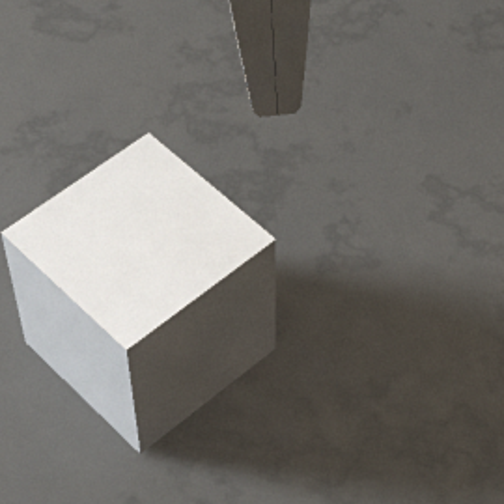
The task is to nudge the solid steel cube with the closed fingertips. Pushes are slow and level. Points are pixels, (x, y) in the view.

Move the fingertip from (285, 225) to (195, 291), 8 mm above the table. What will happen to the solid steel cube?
It slides along with almost no turn.
